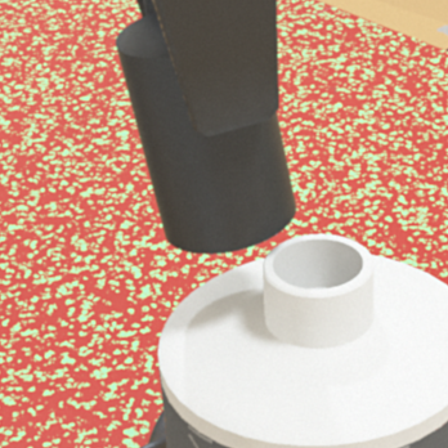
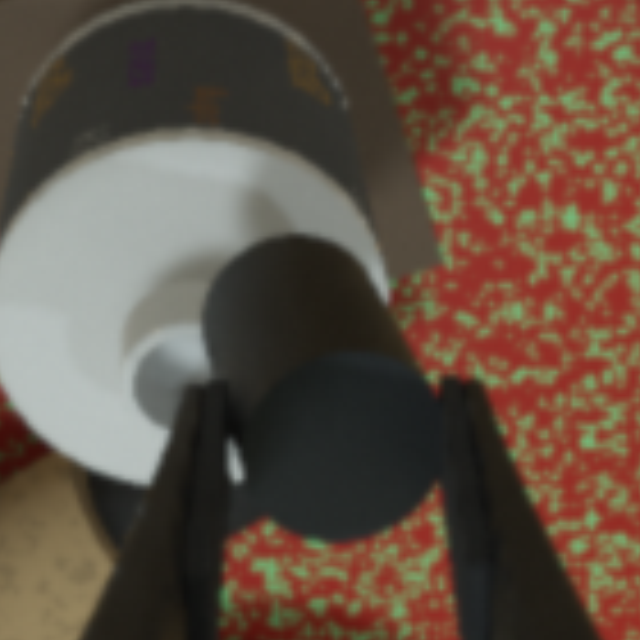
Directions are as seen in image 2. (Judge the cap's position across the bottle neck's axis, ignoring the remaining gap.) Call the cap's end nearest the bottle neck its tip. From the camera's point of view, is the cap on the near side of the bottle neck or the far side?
The near side.
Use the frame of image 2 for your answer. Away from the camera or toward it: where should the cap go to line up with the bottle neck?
Away from it
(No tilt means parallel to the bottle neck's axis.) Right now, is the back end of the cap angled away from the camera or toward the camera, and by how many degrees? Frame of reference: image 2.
Toward the camera, 7 degrees
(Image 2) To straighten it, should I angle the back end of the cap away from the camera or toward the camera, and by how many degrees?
Away from the camera, 7 degrees
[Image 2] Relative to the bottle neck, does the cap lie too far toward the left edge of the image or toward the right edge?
It lies too far toward the right edge.
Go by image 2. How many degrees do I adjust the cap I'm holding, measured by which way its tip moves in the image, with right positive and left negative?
6°
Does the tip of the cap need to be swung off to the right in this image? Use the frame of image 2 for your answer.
Yes.
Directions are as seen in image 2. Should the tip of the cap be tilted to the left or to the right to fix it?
The tip should be tilted to the right.
